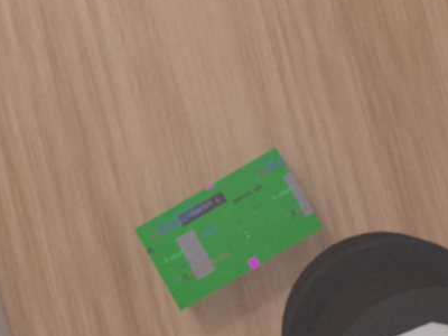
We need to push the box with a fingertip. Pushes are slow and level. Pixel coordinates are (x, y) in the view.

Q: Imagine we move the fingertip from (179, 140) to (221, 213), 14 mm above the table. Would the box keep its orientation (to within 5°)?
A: Yes.
